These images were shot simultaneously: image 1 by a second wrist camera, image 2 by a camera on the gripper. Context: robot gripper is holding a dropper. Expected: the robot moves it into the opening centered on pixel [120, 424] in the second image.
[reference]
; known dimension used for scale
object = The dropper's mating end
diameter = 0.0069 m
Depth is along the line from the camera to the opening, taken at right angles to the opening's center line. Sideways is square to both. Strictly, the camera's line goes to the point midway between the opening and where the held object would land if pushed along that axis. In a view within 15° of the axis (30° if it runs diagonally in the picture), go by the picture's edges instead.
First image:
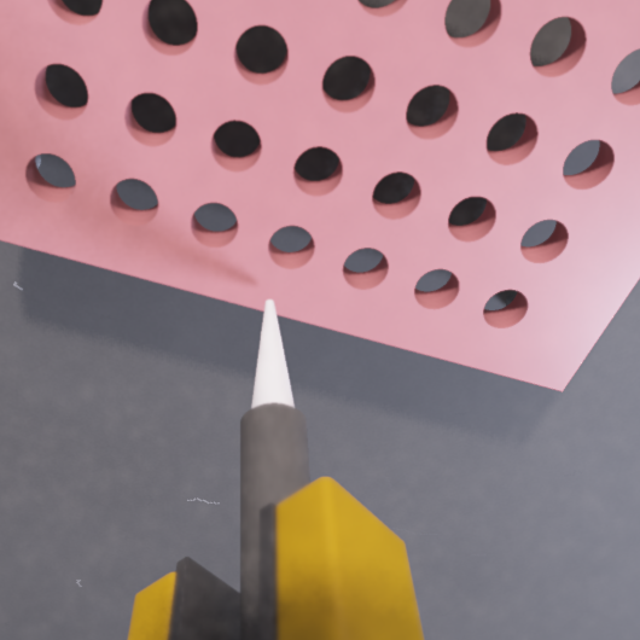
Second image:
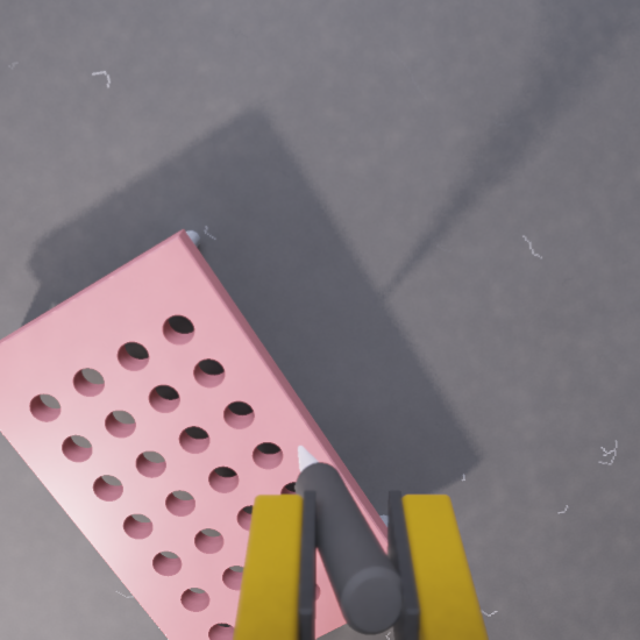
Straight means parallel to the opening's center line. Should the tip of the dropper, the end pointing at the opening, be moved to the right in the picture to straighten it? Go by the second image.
Yes
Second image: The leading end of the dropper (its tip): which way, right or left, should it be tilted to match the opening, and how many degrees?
Right, 6°
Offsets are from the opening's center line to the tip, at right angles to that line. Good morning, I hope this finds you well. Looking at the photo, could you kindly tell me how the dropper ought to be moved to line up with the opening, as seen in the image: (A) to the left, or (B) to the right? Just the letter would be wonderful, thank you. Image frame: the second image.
A
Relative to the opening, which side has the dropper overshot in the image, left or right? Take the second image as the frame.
Right
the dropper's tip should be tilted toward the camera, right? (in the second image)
yes
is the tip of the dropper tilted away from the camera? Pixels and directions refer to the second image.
yes
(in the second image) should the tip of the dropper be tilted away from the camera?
no
